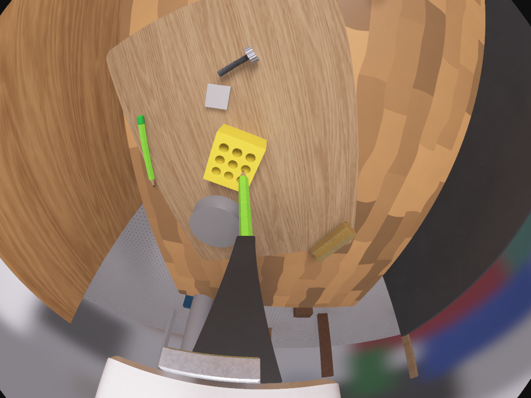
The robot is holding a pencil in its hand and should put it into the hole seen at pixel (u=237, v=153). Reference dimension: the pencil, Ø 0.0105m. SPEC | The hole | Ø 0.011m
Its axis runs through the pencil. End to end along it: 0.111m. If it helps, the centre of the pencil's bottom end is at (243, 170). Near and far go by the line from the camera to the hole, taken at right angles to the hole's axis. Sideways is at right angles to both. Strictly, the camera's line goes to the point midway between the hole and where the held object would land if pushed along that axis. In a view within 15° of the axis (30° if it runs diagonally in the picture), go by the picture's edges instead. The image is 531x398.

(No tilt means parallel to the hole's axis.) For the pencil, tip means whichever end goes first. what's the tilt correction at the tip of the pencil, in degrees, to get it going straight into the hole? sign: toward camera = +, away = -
-4°
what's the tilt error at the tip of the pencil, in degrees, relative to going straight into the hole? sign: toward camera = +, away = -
+4°
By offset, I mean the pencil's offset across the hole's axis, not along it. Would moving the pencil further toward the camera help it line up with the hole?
Yes
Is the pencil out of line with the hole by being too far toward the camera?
No
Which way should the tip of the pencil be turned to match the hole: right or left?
Right
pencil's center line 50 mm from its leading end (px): (244, 202)
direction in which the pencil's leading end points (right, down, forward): [-0.09, -0.69, 0.72]
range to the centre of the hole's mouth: 22.0 cm
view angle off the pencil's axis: 34°
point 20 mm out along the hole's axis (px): (233, 160)
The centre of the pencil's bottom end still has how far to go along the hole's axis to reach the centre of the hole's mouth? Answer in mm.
Unclear from this far: probably 0 to 10 mm. A closer look would settle it.
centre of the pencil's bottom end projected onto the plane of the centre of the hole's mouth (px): (243, 168)
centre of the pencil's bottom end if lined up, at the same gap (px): (236, 155)
